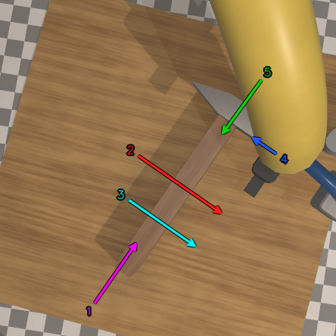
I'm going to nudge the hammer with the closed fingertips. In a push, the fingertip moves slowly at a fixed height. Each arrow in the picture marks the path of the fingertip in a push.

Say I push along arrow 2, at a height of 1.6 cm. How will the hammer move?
It slides, and turns counterclockwise by about 35° (seen from above).
